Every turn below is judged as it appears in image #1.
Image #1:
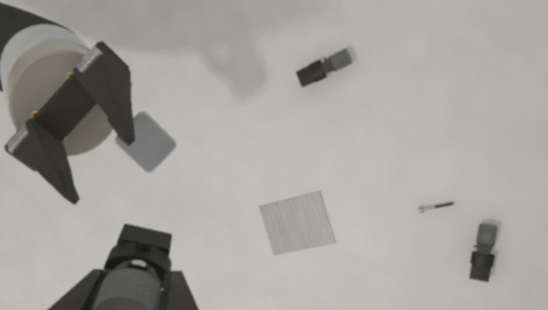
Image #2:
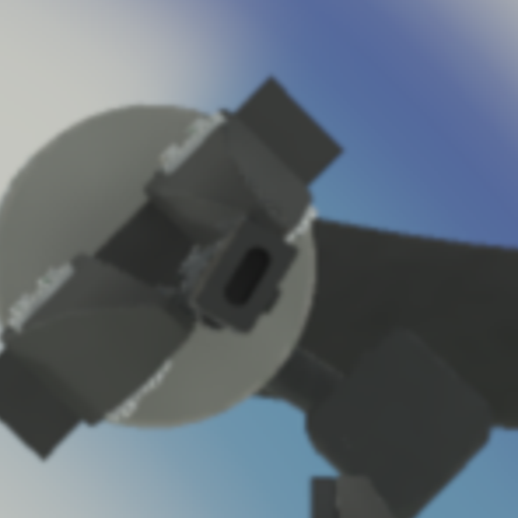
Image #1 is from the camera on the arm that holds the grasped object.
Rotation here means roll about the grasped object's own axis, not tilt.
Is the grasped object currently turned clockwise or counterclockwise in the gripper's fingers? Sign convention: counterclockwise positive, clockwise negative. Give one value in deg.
-13

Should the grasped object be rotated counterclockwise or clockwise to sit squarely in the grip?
counterclockwise
